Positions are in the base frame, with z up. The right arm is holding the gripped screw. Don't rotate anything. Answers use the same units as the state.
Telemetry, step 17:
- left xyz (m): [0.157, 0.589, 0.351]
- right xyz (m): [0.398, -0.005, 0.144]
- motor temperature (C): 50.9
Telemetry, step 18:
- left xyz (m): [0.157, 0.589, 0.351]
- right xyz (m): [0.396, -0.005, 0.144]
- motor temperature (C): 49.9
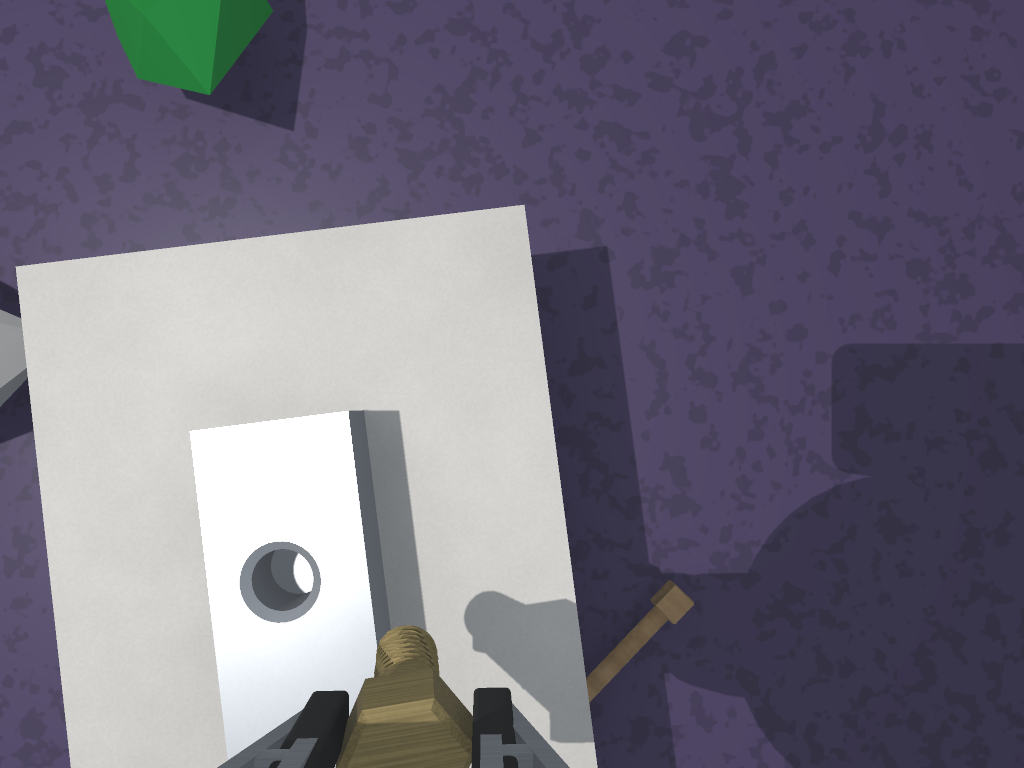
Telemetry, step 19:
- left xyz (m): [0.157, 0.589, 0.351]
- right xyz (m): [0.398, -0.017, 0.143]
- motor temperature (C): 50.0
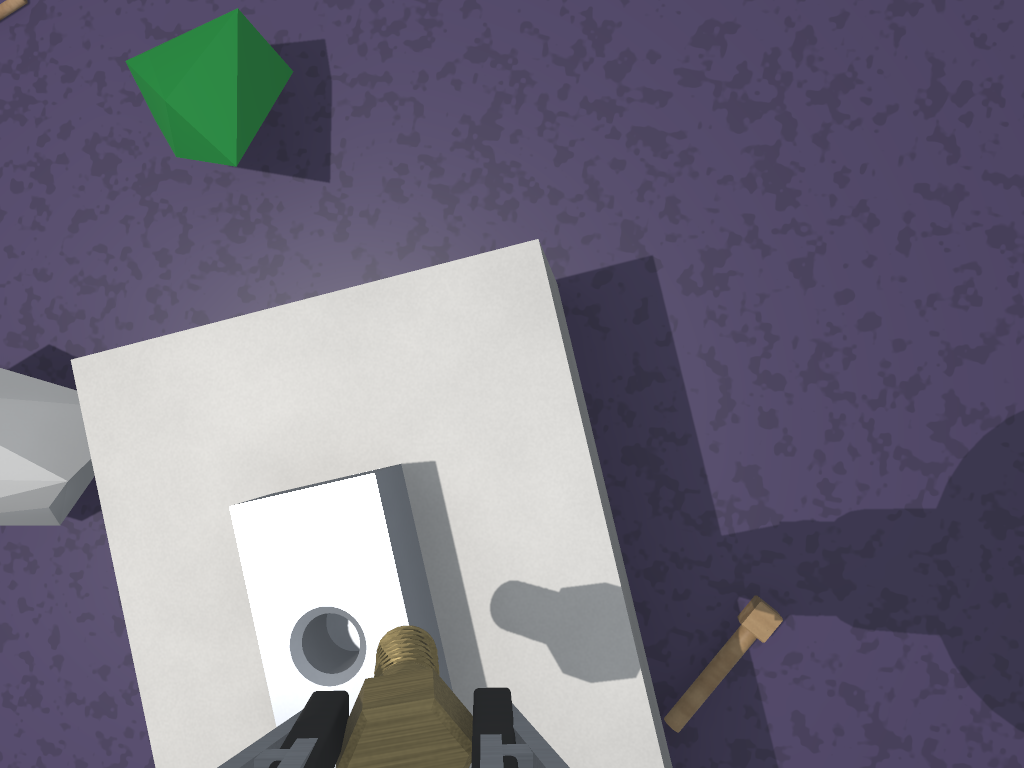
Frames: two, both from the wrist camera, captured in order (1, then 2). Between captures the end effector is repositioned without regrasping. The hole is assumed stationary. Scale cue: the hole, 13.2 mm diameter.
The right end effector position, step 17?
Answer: [0.398, -0.005, 0.144]
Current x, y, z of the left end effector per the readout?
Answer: [0.157, 0.589, 0.351]
